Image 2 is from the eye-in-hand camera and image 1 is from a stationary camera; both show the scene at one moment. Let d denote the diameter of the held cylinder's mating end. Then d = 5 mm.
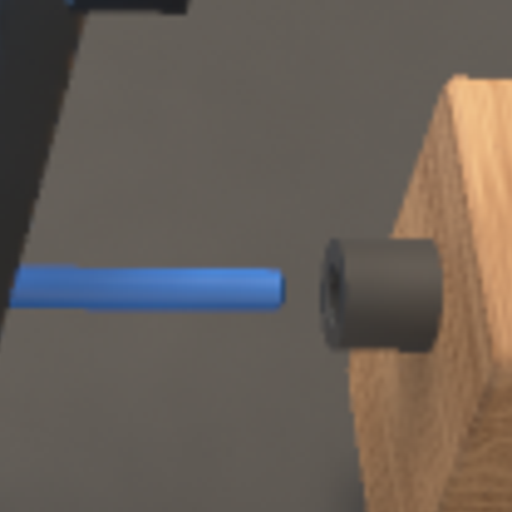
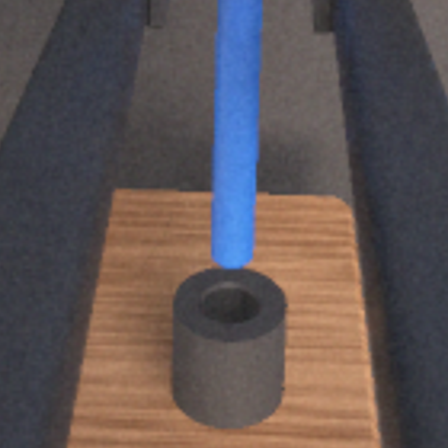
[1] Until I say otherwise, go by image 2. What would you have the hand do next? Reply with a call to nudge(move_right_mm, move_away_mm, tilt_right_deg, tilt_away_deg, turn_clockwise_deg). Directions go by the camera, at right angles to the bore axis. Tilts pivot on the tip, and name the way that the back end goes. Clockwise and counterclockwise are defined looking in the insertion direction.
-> nudge(0.0, 0.5, 0, 0, 0)
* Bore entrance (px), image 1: (333, 294)
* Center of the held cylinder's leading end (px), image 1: (283, 290)
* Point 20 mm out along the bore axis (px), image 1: (164, 291)
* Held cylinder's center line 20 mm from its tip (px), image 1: (113, 288)
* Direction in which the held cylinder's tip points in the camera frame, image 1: [1.00, 0.01, -0.01]
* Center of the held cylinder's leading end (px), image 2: (231, 259)
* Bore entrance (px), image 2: (230, 302)
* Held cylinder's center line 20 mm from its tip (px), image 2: (236, 101)
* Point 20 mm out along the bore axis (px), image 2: (235, 147)
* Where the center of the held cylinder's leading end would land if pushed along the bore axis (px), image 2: (230, 305)
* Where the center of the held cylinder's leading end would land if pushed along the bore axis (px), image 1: (333, 291)
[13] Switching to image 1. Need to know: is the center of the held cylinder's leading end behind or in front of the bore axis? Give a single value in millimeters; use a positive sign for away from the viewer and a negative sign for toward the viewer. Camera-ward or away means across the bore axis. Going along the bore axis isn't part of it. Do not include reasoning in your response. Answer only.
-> -0.4
